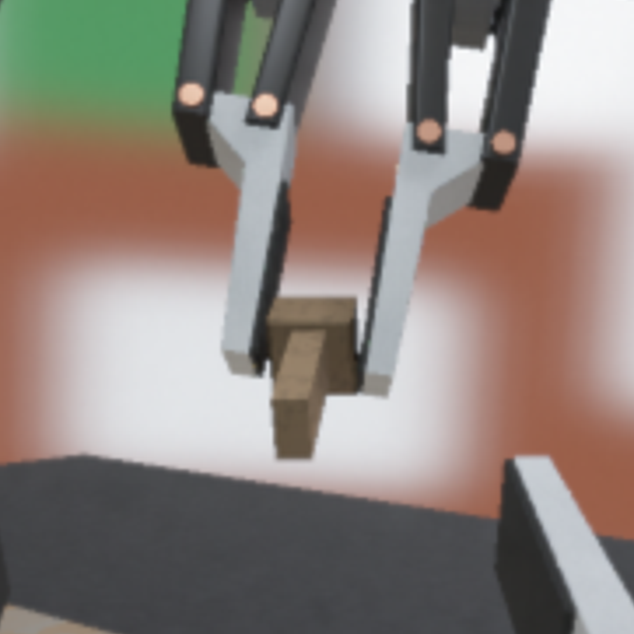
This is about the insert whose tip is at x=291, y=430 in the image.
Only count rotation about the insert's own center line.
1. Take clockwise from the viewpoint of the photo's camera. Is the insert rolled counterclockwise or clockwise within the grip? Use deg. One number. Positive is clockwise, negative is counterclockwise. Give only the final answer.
-10.2

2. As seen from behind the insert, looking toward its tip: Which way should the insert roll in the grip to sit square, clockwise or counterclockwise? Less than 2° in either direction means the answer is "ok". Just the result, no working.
Counterclockwise

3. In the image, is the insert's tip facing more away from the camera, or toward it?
Toward
